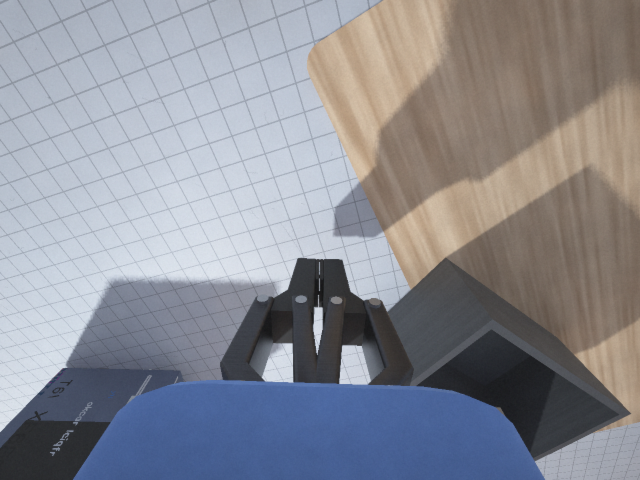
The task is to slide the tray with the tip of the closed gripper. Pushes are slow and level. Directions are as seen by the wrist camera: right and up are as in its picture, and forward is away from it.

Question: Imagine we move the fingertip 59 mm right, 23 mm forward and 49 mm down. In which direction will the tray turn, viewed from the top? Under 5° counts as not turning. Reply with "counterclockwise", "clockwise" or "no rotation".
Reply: counterclockwise
